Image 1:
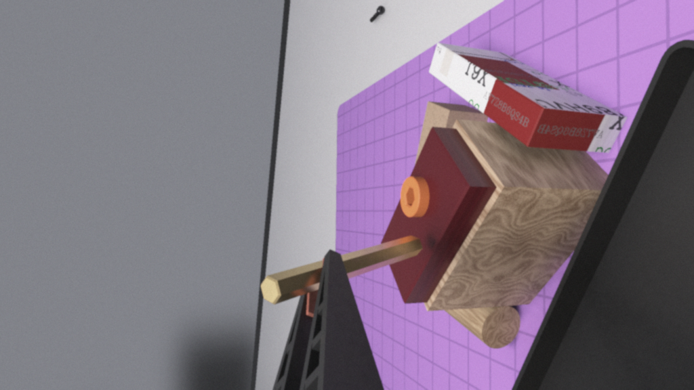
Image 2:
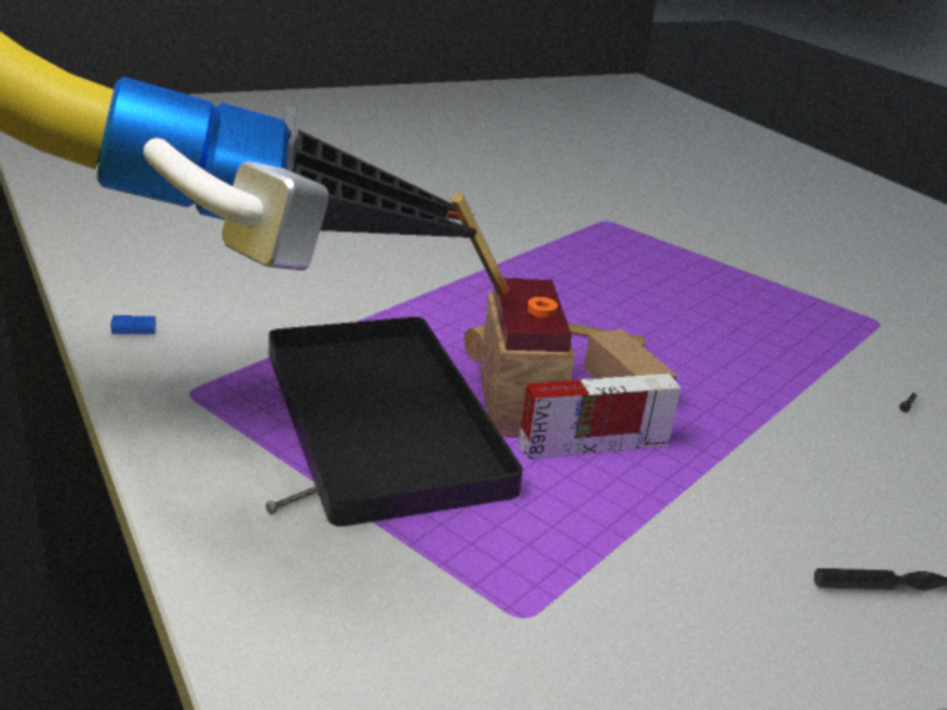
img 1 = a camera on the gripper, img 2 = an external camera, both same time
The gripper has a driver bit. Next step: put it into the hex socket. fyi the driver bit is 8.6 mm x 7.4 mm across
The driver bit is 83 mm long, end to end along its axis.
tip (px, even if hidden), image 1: [414, 245]
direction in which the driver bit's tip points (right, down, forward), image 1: [0.62, -0.08, 0.78]
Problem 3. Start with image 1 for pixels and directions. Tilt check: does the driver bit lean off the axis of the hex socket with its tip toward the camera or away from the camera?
away
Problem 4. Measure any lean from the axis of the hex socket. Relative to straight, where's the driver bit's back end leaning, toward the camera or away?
It's leaning toward the camera.
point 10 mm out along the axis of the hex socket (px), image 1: [389, 196]
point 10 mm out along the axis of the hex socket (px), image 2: [545, 289]
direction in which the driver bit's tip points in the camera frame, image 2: [0.35, 0.61, 0.71]
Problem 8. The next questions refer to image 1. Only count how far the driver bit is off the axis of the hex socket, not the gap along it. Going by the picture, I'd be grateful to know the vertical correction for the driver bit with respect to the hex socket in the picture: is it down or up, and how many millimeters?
Up, 21 mm
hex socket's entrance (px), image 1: [409, 196]
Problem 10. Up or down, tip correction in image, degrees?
Down 7°
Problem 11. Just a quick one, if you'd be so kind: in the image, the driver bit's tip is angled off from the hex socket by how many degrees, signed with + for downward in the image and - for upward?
-7°
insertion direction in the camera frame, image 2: [-0.09, 0.87, 0.49]
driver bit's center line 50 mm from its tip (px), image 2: [476, 236]
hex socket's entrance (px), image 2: [543, 303]
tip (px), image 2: [503, 291]
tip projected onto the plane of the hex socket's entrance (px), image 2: [502, 298]
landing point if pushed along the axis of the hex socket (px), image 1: [425, 244]
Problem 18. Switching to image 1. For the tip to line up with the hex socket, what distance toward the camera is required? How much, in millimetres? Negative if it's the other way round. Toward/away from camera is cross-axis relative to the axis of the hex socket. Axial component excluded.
-15
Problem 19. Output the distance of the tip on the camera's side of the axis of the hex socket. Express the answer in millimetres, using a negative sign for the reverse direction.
15
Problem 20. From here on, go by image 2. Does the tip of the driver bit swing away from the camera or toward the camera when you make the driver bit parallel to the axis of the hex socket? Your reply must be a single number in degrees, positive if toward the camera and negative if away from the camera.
23
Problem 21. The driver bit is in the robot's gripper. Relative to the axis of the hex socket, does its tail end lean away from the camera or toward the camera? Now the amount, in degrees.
toward, 23°
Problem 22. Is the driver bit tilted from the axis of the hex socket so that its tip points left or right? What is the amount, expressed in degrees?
right, 23°
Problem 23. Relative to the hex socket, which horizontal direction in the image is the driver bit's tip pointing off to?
Right
